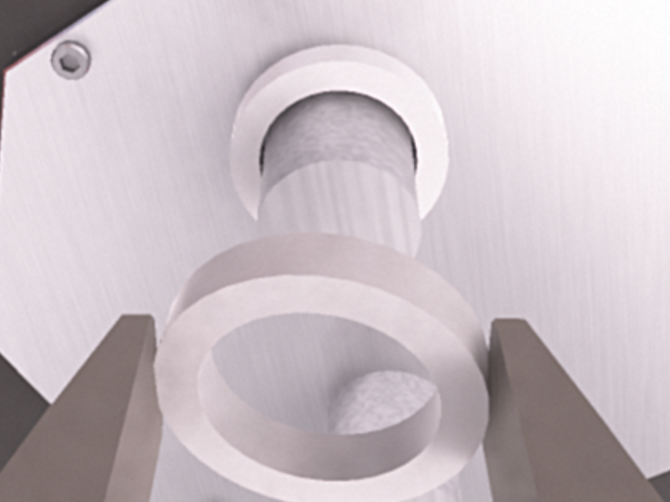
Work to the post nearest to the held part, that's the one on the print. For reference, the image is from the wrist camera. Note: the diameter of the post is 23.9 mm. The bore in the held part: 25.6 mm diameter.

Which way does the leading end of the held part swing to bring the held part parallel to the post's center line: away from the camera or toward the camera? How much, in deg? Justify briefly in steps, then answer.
If it were straight, the held part would be seen about 39° from end-on
It's seen about 46° from end-on
Its back end leans 46 - 39 = 7° away from the camera, so its leading end points toward the camera
Final answer: Away, 7°

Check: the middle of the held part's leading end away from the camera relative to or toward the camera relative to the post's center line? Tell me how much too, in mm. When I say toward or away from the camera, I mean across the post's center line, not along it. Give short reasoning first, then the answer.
Leading end at (324, 356), post at (338, 232)
Gap along the axis ≈ 39.4 mm
Pushed straight on, it lands at (327, 177)
Its miss has a component of 54.5 px toward the camera
Scale that way ≈ 5.99 px/mm
Offset = 54.5 / 5.99 = 9.1 mm
Final answer: Toward, 9.1 mm
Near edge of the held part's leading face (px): (322, 231)
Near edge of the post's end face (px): (338, 160)
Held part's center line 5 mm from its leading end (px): (319, 389)
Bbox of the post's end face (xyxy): [256, 160, 421, 298]
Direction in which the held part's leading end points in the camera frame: [0.16, -0.61, 0.77]
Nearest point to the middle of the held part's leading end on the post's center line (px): (338, 418)
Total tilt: 9°
